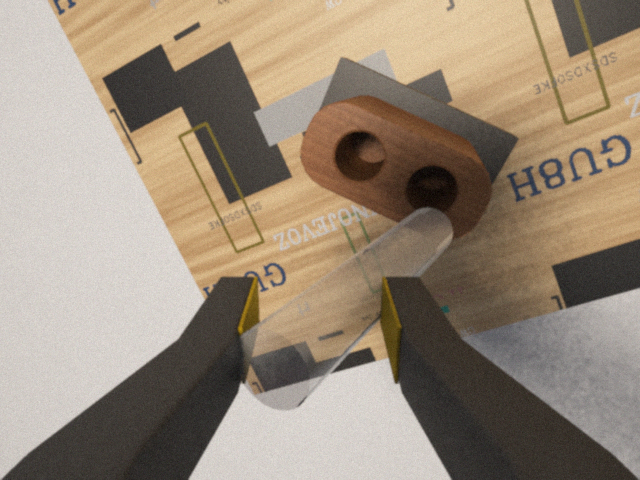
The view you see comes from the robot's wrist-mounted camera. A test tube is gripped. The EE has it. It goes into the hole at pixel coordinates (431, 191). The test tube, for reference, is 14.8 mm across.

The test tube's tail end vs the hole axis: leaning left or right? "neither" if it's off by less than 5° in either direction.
Left
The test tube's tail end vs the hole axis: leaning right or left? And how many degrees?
16.3° left
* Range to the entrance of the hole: 16.4 cm
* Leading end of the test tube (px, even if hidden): [429, 230]
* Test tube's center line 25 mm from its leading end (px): [402, 254]
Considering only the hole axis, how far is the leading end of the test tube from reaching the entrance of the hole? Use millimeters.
Can't tell exactly from nearly end-on: about 0 to 14 mm. A look from the side would settle it.
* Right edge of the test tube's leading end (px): [451, 233]
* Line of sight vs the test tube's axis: 22.9°
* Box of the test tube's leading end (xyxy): [409, 209, 451, 250]
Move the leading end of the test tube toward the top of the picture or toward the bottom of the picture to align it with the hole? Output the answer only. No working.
Up
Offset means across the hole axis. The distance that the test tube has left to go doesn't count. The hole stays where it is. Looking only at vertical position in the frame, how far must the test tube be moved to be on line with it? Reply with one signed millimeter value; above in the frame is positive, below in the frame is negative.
+10 mm
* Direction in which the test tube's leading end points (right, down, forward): [0.48, -0.28, 0.83]
